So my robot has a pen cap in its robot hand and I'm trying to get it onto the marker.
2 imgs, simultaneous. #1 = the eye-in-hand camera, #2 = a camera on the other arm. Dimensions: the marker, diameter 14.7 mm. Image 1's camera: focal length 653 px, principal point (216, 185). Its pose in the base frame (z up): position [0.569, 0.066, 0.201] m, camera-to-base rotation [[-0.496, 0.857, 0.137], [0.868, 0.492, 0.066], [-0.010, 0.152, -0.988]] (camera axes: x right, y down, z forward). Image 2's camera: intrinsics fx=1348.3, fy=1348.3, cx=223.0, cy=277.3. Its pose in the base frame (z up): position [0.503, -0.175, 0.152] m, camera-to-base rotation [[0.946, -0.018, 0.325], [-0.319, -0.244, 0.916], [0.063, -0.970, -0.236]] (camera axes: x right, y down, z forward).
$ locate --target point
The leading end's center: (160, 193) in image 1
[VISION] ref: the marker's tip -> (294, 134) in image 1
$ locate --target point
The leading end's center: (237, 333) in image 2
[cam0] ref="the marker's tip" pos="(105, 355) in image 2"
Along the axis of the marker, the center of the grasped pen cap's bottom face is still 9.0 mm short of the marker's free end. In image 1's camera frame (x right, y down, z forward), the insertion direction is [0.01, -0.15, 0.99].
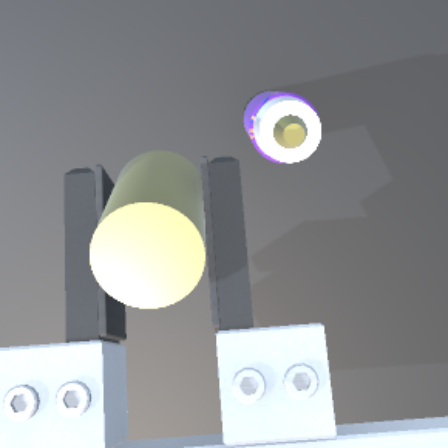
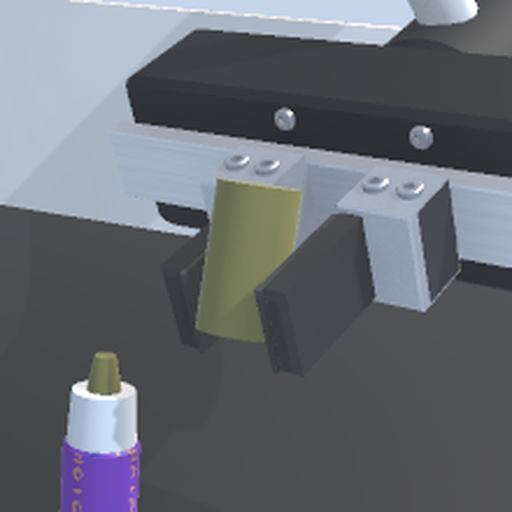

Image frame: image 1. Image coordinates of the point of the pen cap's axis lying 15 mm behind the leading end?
(154, 221)
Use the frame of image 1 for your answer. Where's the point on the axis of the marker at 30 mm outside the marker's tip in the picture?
(314, 148)
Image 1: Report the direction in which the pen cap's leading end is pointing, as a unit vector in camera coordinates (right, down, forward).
[-0.02, -0.30, 0.95]
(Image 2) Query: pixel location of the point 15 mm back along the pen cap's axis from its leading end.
(248, 259)
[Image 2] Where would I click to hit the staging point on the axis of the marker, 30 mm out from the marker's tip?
(111, 212)
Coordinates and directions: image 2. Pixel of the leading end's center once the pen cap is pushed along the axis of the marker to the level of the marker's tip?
(234, 377)
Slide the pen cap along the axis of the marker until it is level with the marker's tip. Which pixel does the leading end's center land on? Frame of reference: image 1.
(164, 186)
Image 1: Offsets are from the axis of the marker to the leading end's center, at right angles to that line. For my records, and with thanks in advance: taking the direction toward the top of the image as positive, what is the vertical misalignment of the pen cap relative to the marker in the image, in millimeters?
-10.5 mm
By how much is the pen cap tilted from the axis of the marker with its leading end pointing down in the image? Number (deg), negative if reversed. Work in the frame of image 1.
-9
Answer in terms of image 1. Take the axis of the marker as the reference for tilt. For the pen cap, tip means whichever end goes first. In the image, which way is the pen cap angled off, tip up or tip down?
Tip up
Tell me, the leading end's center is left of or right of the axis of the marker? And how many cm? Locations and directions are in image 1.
2.62 cm left
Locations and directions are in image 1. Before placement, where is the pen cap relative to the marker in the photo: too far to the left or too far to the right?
It's too far to the left.
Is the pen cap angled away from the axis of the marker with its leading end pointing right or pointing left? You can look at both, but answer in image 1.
Left
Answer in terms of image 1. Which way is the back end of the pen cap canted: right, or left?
It's canted right.
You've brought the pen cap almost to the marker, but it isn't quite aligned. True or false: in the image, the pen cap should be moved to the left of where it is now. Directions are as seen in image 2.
True
